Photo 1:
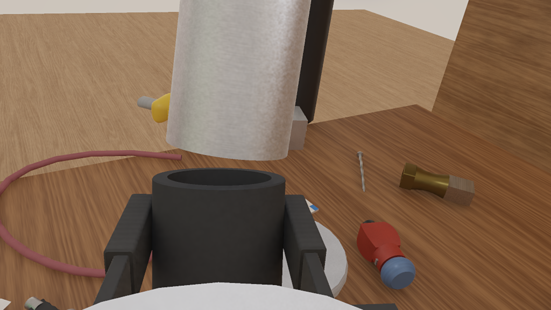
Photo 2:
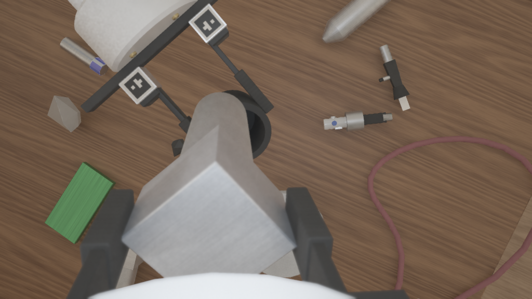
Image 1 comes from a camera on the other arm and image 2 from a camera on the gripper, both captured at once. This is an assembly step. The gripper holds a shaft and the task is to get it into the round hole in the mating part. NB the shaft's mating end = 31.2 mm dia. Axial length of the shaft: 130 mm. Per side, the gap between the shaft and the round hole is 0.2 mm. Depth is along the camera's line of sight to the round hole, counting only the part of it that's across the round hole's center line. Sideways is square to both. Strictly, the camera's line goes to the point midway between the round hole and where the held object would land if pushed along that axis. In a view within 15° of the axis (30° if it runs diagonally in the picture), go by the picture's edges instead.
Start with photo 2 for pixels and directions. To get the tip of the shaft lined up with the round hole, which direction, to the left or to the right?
Right

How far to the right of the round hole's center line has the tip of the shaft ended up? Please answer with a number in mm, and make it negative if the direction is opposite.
-7.3

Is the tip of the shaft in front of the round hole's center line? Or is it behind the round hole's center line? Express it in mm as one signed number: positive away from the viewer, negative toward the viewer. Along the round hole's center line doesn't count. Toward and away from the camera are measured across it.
-18.2

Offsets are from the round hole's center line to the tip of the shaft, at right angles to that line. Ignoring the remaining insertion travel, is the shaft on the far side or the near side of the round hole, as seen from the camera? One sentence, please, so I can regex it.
It is on the near side.

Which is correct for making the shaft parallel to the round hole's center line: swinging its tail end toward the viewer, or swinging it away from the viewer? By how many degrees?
Away, 3 degrees

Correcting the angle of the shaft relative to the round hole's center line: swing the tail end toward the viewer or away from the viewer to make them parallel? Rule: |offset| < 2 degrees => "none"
Away

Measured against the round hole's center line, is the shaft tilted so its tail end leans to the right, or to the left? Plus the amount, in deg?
Left, 7 degrees

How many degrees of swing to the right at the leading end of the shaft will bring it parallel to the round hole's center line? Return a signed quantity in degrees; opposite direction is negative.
-7
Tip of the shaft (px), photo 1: (227, 146)
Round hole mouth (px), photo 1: (220, 176)
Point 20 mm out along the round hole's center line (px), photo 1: (221, 111)
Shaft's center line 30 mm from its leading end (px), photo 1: (242, 27)
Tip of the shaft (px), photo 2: (220, 118)
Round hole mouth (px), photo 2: (240, 133)
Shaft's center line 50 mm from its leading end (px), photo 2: (217, 147)
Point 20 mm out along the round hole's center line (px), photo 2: (246, 144)
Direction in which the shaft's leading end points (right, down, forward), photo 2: [-0.08, -0.35, 0.93]
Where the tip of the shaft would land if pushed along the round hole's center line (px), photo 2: (218, 113)
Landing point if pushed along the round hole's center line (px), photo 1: (226, 188)

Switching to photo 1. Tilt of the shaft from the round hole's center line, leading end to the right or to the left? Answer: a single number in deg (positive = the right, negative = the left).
-6

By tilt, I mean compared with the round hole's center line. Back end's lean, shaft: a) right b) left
a
